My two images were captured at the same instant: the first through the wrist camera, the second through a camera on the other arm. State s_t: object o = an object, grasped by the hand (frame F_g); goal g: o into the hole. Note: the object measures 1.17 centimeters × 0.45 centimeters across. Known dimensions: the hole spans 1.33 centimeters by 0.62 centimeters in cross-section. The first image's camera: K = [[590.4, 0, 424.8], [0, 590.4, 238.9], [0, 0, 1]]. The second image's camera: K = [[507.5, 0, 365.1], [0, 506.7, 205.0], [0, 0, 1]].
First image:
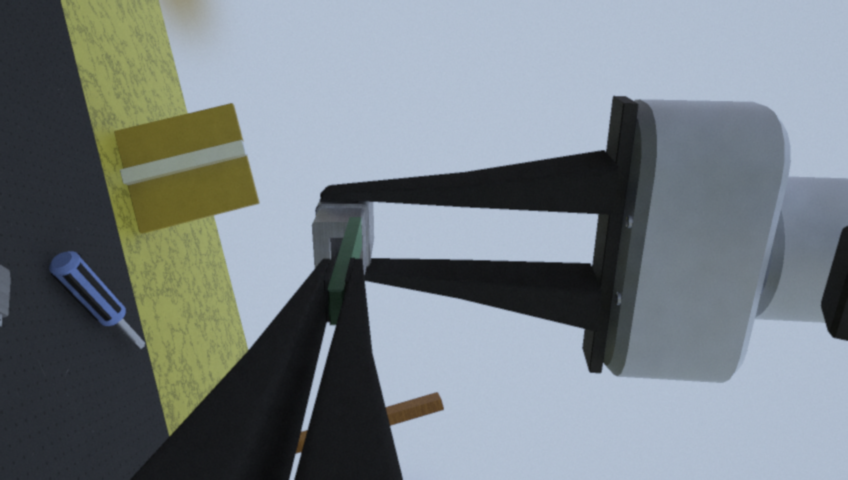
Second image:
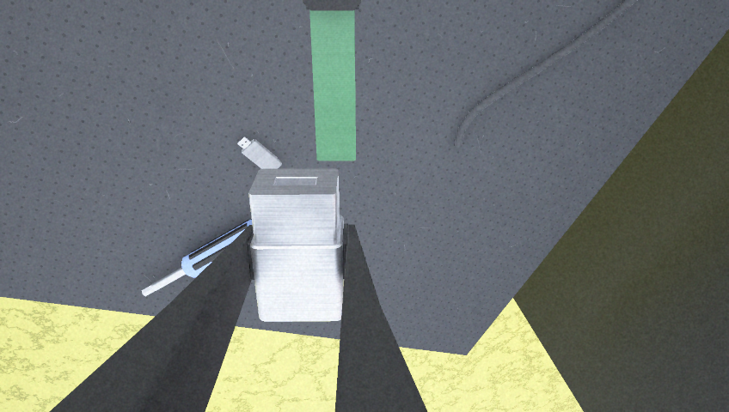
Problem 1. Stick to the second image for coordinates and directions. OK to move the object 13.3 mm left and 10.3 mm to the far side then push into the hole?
Yes. It's already straight, so go ahead.

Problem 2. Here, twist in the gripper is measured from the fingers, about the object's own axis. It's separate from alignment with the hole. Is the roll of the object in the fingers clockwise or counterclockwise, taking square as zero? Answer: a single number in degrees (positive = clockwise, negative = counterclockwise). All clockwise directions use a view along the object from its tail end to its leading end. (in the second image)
0.0
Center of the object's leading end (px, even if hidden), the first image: (356, 230)
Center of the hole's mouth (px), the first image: (338, 253)
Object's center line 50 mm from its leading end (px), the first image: (341, 287)
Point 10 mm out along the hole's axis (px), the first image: (335, 263)
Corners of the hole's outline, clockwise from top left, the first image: (329, 238), (344, 238), (346, 268), (331, 268)
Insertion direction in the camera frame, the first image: [-0.02, -0.36, 0.93]
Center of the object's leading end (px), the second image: (336, 158)
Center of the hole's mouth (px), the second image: (295, 180)
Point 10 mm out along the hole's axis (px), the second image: (293, 152)
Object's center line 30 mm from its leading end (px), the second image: (333, 58)
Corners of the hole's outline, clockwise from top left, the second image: (276, 177), (316, 177), (315, 184), (273, 185)
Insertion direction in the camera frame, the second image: [0.00, 0.89, 0.46]
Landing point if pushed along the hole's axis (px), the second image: (337, 192)
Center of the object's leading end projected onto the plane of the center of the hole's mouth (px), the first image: (358, 221)
